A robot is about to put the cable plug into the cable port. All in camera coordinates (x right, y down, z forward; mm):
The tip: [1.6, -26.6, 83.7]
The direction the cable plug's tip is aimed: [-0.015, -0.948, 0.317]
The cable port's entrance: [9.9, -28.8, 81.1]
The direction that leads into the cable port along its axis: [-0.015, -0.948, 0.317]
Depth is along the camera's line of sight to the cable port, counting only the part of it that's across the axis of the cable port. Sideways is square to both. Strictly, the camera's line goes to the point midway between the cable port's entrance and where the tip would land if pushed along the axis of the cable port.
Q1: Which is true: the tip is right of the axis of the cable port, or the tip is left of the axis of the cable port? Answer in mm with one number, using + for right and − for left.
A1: -8.6

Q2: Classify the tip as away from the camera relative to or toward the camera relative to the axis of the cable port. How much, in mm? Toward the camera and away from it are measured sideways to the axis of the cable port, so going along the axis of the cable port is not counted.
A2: away, 2.5 mm

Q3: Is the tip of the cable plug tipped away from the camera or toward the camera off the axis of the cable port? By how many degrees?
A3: 0°
